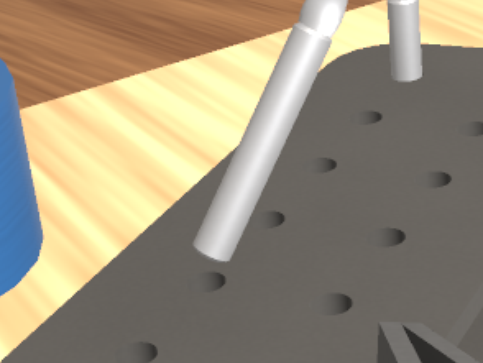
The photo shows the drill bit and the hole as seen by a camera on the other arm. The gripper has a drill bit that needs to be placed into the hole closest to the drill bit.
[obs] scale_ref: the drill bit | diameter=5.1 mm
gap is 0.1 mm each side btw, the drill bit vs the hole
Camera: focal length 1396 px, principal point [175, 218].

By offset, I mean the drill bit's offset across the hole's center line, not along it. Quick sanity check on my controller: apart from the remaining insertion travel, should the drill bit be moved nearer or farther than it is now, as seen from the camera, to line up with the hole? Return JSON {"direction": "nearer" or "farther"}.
{"direction": "farther"}
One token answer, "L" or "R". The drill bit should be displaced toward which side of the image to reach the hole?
L
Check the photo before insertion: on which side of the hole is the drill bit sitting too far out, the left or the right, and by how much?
The right, 0.9 mm
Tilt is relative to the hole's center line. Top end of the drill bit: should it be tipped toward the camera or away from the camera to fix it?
toward
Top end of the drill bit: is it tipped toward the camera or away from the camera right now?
away
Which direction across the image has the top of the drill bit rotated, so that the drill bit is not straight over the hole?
Right
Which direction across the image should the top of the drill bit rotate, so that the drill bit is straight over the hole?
Left
